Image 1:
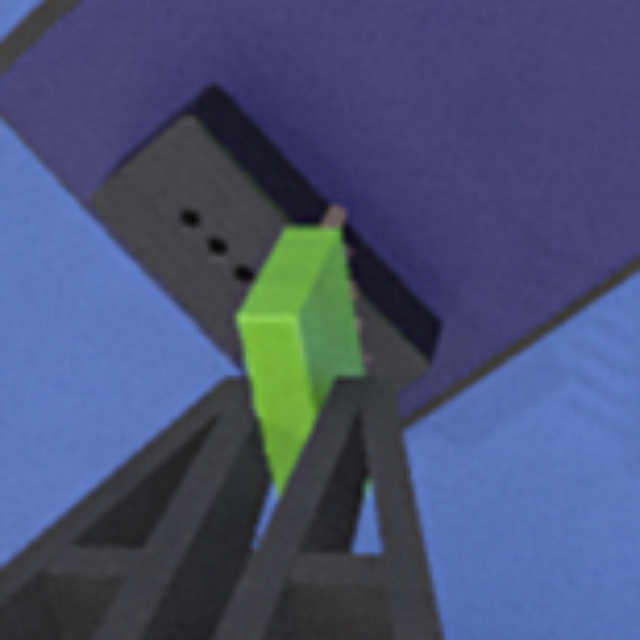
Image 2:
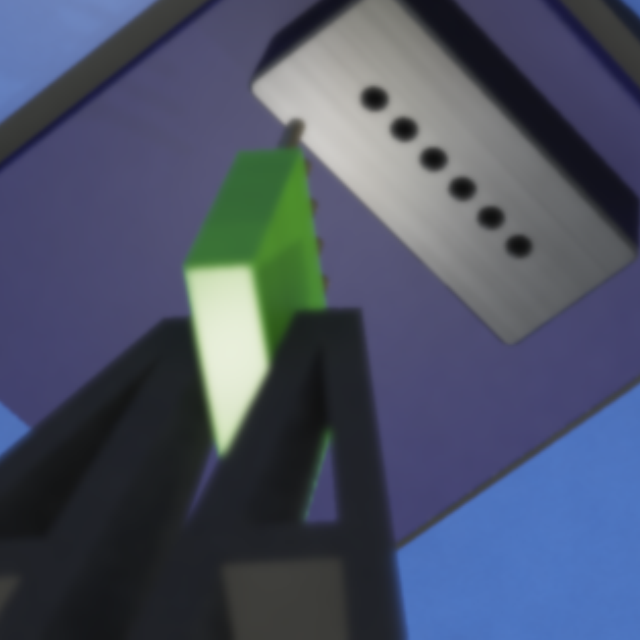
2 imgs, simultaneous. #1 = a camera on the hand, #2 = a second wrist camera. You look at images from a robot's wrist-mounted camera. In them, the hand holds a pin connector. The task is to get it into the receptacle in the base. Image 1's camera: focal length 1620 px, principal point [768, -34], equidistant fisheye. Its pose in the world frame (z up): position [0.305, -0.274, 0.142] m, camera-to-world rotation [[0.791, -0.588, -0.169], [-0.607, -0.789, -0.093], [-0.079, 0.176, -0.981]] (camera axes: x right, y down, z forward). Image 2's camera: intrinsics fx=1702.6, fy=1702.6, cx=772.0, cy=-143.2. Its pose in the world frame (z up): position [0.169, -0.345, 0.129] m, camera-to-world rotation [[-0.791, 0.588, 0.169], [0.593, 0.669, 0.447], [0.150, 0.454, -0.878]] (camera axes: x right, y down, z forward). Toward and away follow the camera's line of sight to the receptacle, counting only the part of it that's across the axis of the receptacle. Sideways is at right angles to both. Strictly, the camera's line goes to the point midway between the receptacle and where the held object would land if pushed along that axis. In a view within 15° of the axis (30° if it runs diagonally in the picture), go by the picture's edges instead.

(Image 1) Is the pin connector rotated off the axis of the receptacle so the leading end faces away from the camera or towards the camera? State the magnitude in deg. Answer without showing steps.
away, 1 degree
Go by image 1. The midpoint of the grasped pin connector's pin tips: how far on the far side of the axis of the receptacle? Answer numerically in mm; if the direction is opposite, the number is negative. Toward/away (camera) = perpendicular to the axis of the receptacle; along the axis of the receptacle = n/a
-6.0
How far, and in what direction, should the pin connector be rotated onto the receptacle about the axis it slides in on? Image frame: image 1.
35 degrees counterclockwise
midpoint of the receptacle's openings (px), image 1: [256, 289]
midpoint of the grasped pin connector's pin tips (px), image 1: [351, 305]
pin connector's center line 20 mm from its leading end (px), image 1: [298, 432]
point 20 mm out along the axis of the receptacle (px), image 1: [193, 410]
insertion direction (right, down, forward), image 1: [-0.02, -0.31, 0.95]
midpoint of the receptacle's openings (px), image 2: [447, 174]
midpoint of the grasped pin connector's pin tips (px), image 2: [311, 224]
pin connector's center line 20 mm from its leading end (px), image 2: [250, 388]
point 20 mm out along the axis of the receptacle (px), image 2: [410, 321]
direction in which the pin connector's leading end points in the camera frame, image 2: [-0.05, -0.35, 0.94]
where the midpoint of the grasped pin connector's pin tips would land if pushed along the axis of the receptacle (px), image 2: [324, 192]
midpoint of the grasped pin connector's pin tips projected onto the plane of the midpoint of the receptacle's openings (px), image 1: [362, 278]
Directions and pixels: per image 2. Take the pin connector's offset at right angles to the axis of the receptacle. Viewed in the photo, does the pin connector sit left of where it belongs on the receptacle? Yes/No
Yes
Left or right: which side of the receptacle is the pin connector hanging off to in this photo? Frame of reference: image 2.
left
